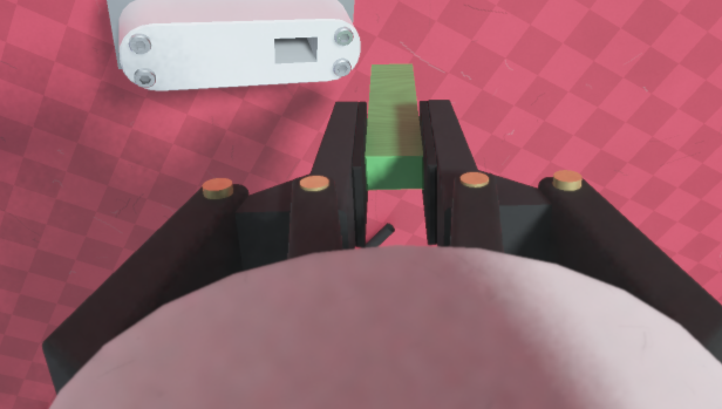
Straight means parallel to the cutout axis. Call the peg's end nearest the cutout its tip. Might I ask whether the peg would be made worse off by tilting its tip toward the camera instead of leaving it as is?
No

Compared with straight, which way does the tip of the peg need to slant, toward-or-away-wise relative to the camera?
Toward the camera

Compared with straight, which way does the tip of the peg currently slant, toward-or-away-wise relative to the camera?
Away from the camera

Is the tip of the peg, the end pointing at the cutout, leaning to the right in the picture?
Yes

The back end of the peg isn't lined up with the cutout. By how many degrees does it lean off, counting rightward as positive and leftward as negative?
-10°

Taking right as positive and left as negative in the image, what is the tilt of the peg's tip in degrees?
10°

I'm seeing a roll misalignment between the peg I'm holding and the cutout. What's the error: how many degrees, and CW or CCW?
5° CCW

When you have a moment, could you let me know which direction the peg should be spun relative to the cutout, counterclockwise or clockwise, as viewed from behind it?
Clockwise

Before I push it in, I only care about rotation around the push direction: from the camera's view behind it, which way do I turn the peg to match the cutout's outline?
Clockwise

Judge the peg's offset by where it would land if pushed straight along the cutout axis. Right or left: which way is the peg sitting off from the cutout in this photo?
right

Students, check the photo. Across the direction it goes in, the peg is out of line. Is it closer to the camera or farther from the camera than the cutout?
Farther

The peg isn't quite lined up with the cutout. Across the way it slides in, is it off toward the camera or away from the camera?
away
